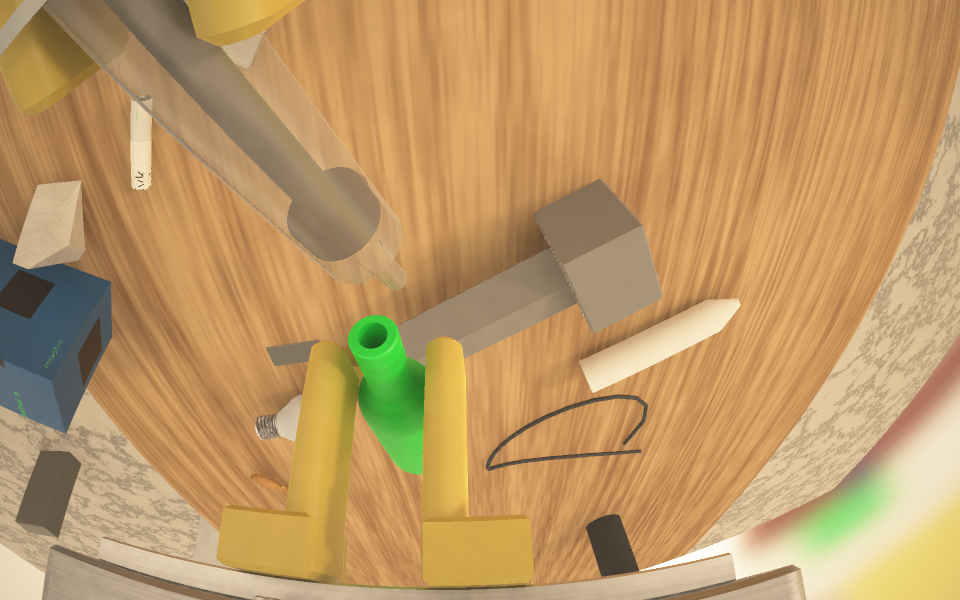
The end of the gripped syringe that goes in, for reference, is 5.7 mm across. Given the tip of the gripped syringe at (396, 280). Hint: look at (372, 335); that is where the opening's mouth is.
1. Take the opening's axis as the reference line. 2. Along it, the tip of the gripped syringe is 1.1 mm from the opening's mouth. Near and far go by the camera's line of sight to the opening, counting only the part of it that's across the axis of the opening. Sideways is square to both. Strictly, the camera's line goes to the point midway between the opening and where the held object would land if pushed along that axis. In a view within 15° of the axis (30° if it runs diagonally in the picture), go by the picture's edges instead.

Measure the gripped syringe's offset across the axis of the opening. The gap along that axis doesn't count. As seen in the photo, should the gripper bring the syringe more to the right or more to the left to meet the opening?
It should bring it more to the left.
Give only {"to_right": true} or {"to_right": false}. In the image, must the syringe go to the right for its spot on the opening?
{"to_right": false}
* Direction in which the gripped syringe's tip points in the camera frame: [0.23, 0.37, 0.90]
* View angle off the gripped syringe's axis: 35°
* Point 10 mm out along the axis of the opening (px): (360, 305)
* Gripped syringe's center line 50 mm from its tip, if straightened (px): (343, 48)
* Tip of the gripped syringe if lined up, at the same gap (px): (371, 332)
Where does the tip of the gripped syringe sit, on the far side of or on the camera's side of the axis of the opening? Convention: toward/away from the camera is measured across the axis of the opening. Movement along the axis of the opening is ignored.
Far side
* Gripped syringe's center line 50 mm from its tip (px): (244, 116)
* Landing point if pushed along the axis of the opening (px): (397, 284)
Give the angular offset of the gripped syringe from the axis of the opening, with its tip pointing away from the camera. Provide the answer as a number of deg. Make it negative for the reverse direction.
8
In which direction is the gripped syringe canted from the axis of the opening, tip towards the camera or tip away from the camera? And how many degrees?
Away, 8°
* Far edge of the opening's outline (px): (368, 323)
